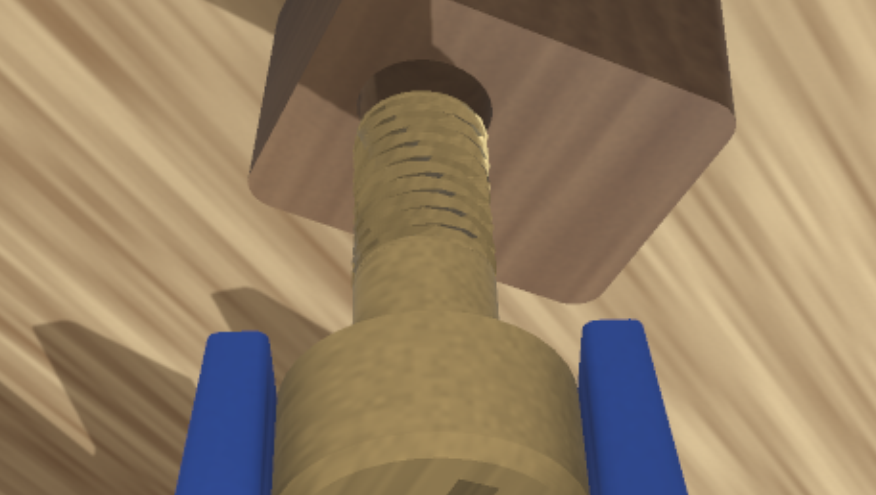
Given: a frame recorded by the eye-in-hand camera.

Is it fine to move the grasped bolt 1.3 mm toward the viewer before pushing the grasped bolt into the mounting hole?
No. That move goes the wrong way. Tilt the grasped bolt's rear end 4° to the left, pivoting on its tip. Move the grasped bolt 1.3 mm away from the viewer. Then guide it straight in.
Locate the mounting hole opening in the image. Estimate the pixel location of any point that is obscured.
(424, 110)
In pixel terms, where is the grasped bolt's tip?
(420, 137)
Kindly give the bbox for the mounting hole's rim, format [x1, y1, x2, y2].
[357, 59, 492, 158]
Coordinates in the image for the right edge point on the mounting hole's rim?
(492, 116)
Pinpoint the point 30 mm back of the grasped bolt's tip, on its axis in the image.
(428, 408)
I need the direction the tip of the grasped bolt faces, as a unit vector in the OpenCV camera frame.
[-0.05, -0.70, 0.72]
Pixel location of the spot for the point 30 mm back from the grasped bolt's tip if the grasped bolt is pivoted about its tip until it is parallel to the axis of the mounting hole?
(398, 413)
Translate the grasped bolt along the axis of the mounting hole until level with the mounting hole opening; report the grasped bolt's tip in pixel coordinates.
(423, 100)
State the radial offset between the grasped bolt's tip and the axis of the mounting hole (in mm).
1.3 mm
